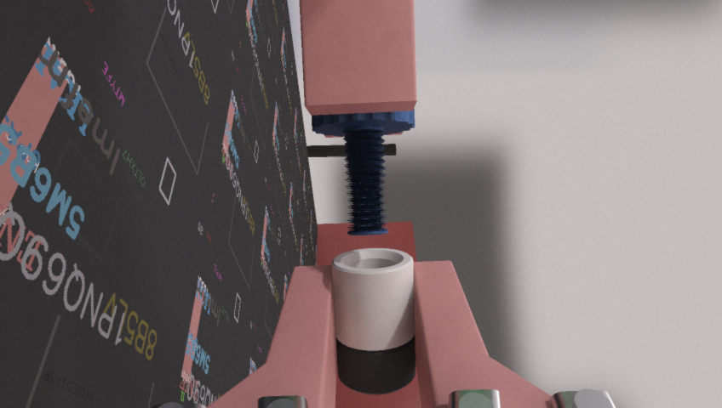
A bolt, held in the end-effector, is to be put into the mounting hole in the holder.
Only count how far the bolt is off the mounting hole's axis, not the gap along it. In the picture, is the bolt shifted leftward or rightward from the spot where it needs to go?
It's shifted leftward.
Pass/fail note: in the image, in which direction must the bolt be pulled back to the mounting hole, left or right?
Right
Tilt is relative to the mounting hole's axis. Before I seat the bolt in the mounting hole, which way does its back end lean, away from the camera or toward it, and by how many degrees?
Away from the camera, by 10 degrees.
